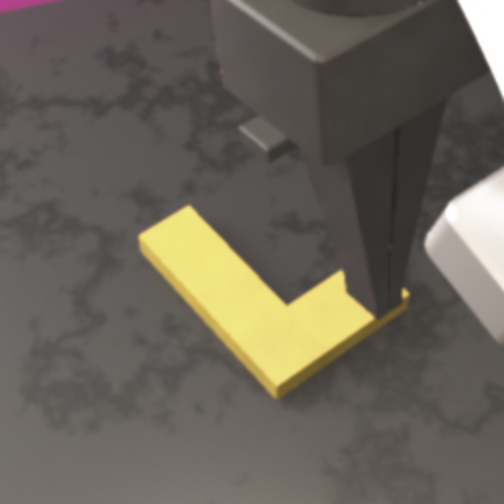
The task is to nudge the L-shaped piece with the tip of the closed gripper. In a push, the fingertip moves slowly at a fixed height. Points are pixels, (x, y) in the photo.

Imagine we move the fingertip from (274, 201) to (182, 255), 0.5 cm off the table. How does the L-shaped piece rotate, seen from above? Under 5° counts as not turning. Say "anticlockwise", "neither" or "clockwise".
anticlockwise
